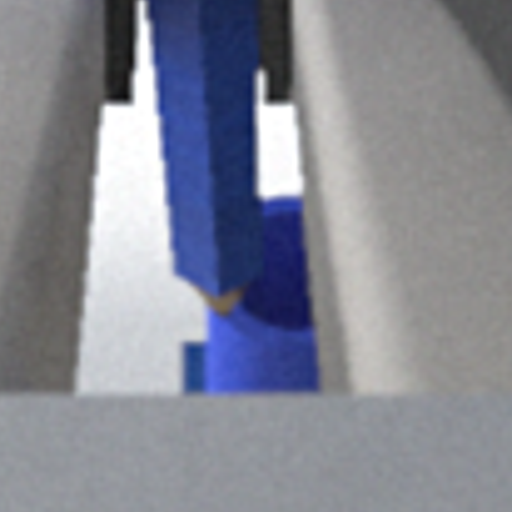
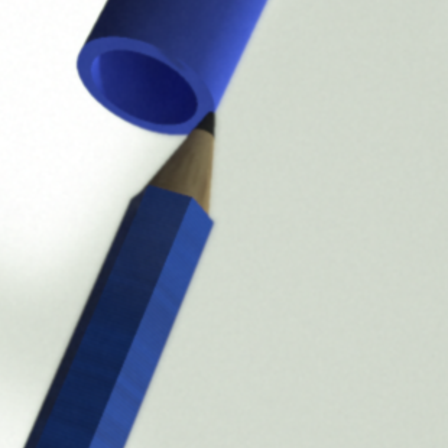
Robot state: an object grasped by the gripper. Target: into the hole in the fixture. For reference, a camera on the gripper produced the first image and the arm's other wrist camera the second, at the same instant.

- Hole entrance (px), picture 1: (293, 269)
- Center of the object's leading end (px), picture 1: (222, 314)
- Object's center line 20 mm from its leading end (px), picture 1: (215, 207)
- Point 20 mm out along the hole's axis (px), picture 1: (301, 162)
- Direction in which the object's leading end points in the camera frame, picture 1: [0.04, 0.59, 0.81]
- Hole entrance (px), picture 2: (143, 88)
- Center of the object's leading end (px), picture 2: (212, 113)
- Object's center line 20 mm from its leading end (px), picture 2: (145, 274)
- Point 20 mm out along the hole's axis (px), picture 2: (69, 238)
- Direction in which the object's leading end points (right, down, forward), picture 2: [0.39, -0.87, 0.31]
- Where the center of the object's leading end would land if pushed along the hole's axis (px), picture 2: (217, 102)
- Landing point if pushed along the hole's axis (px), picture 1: (222, 321)

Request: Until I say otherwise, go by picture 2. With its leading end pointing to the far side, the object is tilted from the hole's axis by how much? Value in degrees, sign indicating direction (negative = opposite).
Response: -1

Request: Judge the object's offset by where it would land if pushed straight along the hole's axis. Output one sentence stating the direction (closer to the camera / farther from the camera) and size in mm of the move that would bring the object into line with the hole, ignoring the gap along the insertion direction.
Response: Move it 3.7 mm farther from the camera.

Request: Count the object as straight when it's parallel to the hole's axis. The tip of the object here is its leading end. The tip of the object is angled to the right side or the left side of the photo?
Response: It is angled to the left side.

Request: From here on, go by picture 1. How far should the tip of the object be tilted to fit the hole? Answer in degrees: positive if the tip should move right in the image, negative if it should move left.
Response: -2°

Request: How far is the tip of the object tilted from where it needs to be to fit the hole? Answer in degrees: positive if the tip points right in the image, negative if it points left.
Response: +2°
